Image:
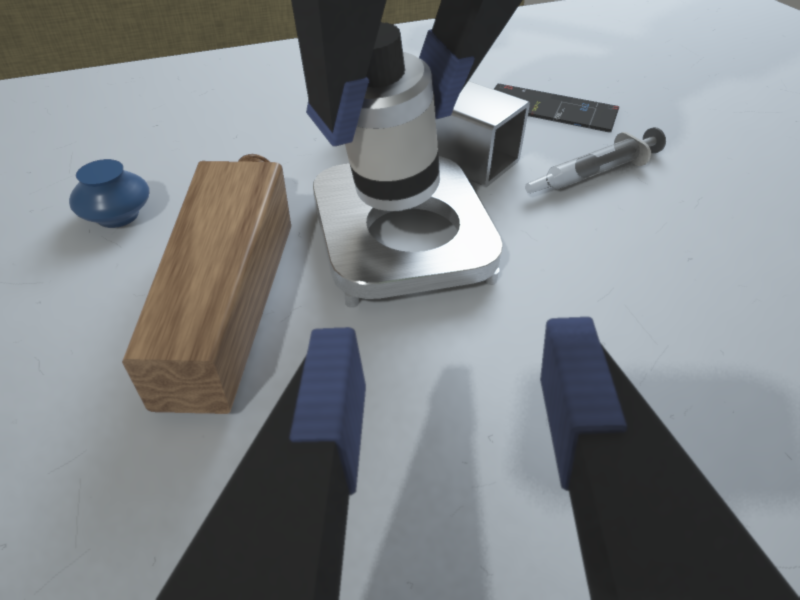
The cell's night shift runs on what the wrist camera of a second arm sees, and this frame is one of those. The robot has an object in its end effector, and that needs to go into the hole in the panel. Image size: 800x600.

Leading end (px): [398, 185]
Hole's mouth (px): [413, 221]
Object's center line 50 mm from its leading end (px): [377, 56]
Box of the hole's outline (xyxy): [366, 193, 460, 251]
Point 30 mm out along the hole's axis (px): [415, 150]
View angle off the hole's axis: 53°
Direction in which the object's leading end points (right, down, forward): [0.12, 0.62, 0.77]
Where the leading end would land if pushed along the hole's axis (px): [398, 214]
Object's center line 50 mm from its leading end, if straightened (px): [399, 47]
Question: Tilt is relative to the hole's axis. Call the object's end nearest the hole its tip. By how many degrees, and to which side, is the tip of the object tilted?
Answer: 8° to the right
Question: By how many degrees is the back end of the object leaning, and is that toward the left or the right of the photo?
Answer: 8°, toward the left.
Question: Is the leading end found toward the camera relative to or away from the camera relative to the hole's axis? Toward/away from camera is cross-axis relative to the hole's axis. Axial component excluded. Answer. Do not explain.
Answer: Away
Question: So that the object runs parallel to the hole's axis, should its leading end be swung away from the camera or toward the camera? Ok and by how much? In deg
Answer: Toward, 6°
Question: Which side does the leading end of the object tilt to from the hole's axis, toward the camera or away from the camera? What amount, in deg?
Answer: Away, 6°
